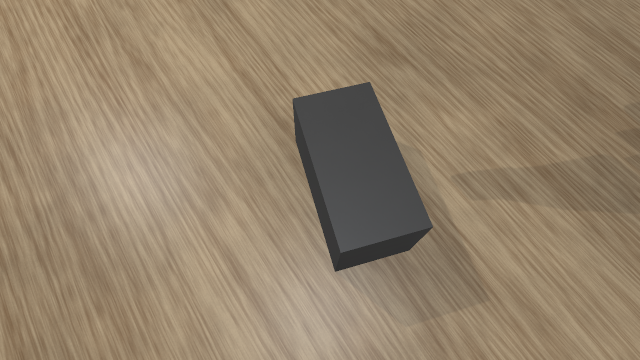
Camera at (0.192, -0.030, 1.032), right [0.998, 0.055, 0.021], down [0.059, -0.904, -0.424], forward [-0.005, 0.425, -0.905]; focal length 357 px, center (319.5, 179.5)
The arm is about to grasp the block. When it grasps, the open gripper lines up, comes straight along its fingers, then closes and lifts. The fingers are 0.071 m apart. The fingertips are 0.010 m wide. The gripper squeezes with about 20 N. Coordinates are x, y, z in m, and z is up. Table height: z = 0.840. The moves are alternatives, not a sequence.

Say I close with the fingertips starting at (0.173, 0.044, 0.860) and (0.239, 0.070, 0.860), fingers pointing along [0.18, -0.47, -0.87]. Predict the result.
It's held firmly, and lifts cleanly.

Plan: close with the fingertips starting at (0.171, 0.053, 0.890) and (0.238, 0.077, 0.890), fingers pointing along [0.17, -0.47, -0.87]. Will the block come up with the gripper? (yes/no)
no

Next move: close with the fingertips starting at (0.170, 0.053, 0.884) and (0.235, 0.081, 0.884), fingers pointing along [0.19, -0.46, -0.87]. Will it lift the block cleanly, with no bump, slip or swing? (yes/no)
no

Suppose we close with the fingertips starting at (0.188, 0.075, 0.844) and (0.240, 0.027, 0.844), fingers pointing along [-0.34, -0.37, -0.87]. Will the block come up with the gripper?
No

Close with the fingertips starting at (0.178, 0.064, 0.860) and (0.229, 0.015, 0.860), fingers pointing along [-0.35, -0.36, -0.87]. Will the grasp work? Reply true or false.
false

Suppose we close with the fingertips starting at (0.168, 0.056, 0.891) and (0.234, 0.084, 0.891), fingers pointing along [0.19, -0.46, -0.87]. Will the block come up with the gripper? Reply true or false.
false
